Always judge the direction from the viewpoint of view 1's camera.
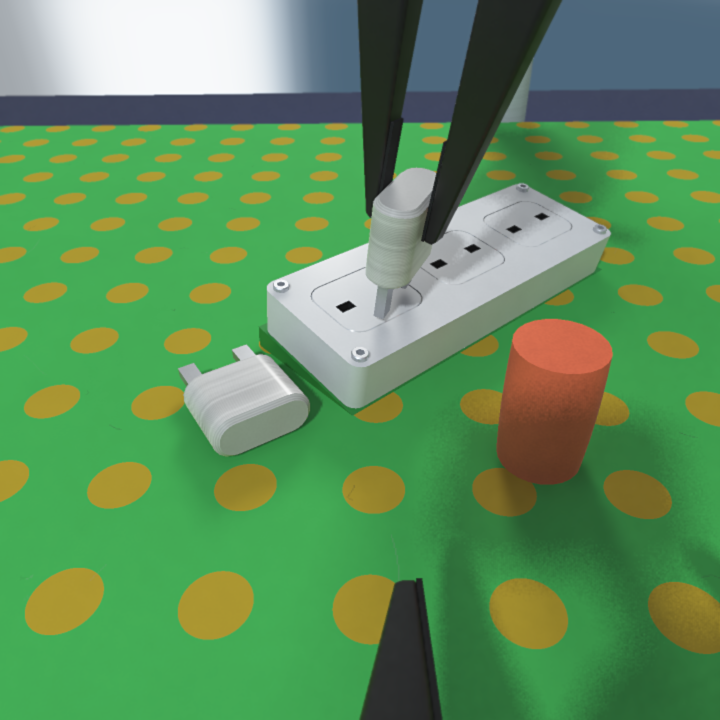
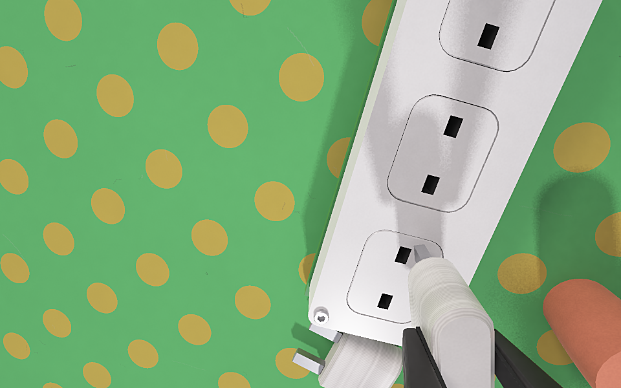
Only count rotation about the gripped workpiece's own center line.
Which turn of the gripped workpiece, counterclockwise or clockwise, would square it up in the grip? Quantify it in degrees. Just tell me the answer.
8° clockwise

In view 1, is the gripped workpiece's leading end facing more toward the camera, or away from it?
Away
